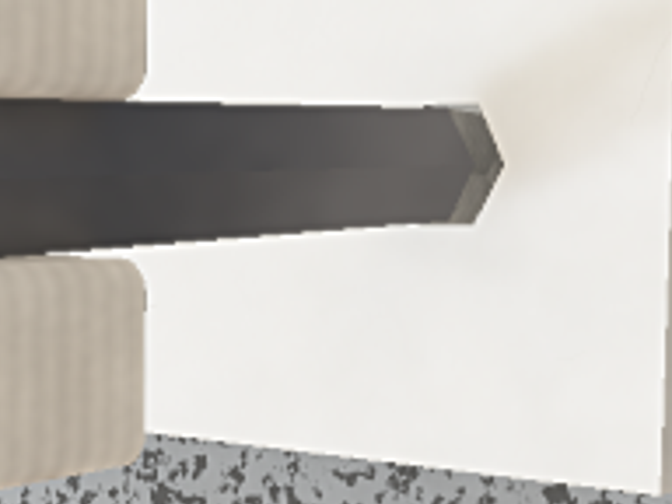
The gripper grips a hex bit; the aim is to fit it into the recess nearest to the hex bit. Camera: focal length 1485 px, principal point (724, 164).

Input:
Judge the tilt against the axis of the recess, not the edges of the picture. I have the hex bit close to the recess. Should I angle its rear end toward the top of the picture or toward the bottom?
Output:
Top
